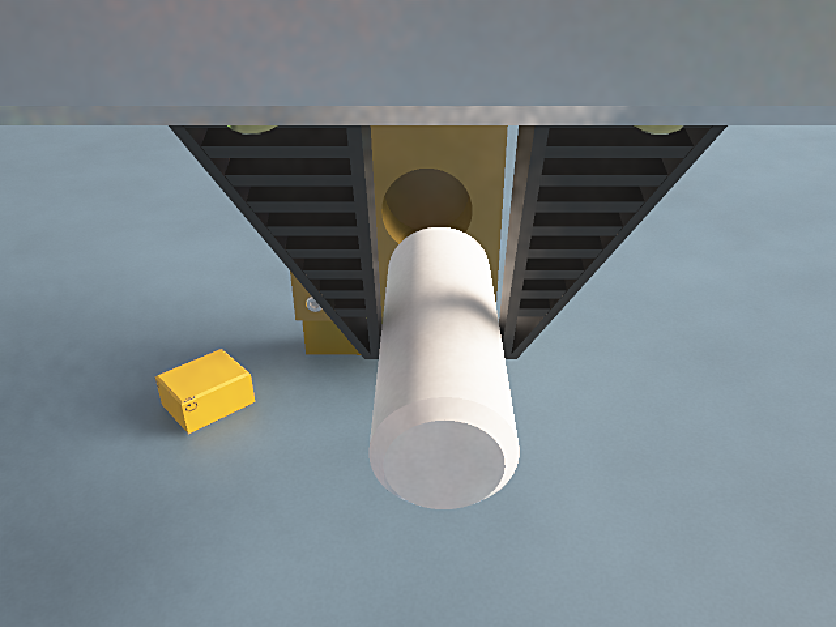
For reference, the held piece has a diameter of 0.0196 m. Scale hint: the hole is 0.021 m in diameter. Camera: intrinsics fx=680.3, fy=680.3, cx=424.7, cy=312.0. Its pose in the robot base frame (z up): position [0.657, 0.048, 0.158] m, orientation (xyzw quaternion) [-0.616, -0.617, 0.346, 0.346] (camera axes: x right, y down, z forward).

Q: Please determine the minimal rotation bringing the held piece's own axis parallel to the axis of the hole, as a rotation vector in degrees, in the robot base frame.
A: [0, 0, 0]
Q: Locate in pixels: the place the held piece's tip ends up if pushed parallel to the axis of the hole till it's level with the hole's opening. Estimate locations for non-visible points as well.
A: (436, 210)
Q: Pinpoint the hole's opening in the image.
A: (426, 211)
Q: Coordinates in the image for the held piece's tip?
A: (438, 268)
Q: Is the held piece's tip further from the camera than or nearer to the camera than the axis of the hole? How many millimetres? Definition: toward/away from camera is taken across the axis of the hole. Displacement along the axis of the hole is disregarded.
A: 0 mm
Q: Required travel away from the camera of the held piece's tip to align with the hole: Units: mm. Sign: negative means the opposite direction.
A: 0
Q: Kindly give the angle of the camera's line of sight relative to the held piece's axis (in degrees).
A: 28°
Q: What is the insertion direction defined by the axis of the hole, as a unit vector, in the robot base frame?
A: [-1.00, 0.00, 0.00]
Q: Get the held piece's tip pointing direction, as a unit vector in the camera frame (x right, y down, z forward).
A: [0.00, -0.53, 0.85]
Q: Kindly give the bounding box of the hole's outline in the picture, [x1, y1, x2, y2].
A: [381, 168, 472, 252]
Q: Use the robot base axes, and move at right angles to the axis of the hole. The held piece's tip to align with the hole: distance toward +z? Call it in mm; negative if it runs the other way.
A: 0
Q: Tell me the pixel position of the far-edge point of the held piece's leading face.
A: (439, 302)
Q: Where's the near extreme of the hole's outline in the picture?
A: (426, 168)
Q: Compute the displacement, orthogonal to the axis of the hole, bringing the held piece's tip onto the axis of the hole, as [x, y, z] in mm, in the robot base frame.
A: [0.0, -2.3, -0.4]
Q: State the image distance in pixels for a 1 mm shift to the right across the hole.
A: 4.3
